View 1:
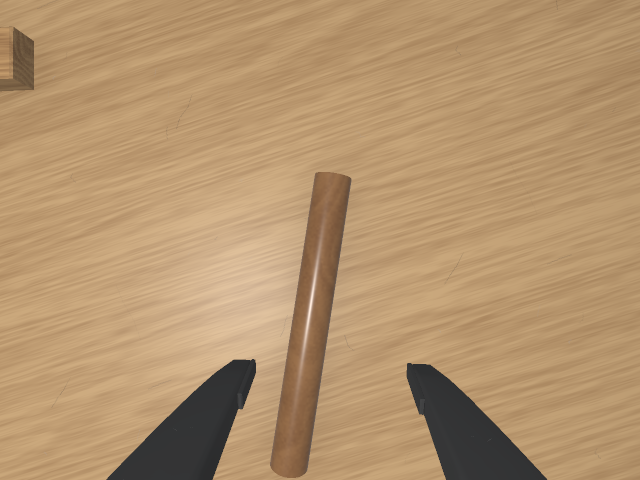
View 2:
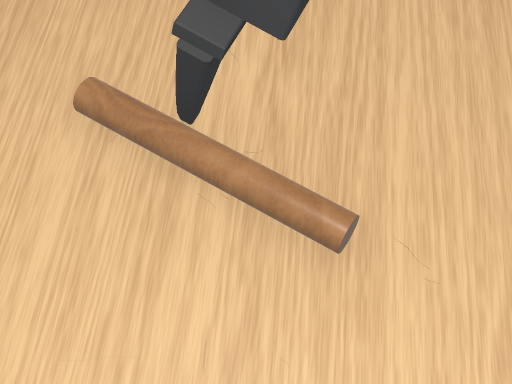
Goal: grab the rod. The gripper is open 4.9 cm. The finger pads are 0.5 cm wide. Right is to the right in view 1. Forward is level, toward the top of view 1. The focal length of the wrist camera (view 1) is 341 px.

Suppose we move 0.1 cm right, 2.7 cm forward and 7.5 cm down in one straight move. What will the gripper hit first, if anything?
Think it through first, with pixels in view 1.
Path of the gripper's tip: (330, 367) to (332, 270)
Height above the table: 6.4 cm to -1.1 cm
After 6.8 cm, a finger hits the table at (283, 282).
Answer: The table
